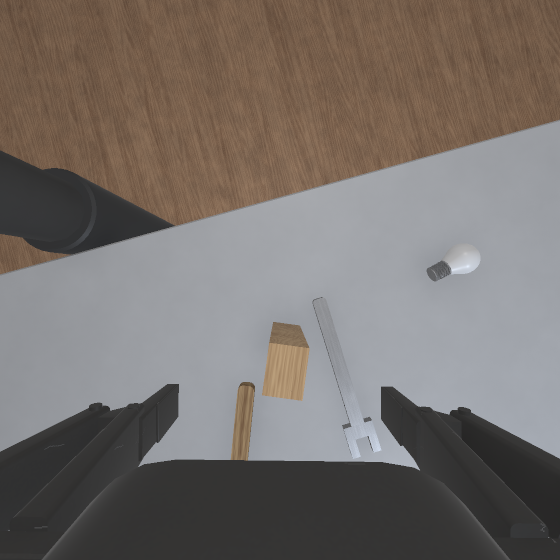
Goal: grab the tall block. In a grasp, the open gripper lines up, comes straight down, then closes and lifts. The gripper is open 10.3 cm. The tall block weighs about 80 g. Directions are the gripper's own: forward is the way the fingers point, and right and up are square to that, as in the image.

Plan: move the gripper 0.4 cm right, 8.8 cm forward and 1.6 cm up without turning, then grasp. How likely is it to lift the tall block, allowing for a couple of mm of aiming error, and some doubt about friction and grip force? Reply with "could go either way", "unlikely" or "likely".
likely
